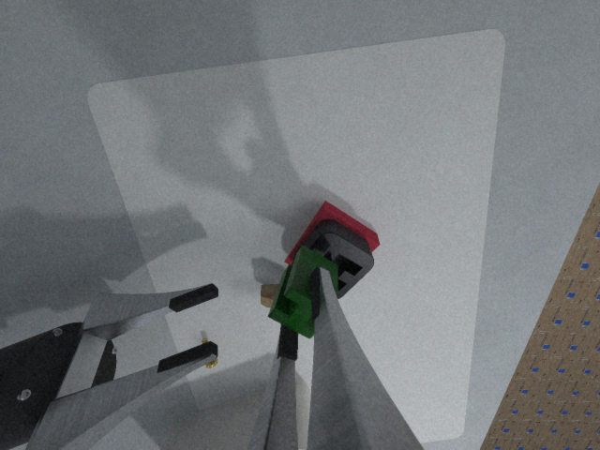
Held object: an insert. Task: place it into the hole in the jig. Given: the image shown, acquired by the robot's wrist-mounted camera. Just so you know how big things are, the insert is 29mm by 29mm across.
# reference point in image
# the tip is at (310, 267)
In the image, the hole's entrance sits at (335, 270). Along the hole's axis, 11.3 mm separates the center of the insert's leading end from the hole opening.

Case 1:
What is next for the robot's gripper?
Swing the insert's rear end 3 deg right, pivoting on its tip. Twist it 3 deg clockwise, as seen from its rear end. Move the insert 19 mm right and 12 mm to the far side. Then guide it straight in.
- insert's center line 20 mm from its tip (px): (306, 286)
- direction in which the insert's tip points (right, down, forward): [0.15, -0.44, 0.89]
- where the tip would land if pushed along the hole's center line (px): (310, 258)
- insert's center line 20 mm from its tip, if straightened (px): (308, 287)
